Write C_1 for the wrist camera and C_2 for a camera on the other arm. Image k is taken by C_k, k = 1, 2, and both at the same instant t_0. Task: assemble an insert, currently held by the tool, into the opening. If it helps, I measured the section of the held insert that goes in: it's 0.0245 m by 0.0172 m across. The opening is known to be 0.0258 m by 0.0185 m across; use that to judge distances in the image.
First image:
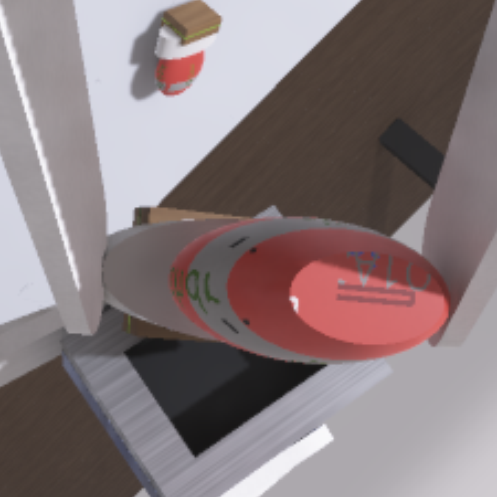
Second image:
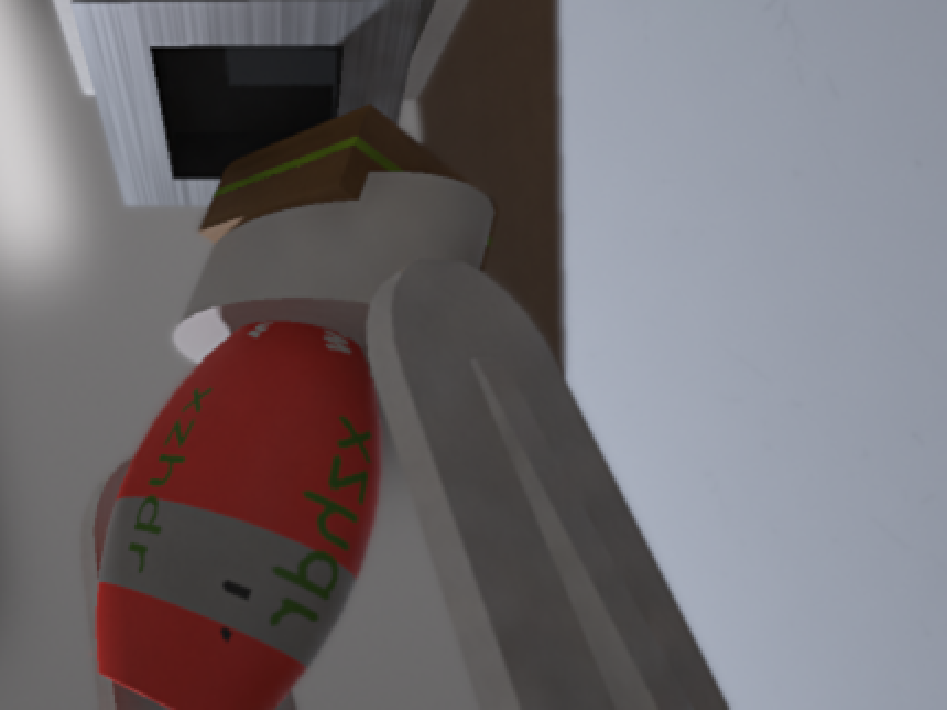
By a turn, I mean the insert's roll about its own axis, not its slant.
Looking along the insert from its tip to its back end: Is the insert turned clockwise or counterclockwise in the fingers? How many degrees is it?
Counterclockwise, 4°
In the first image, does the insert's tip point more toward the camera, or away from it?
Away
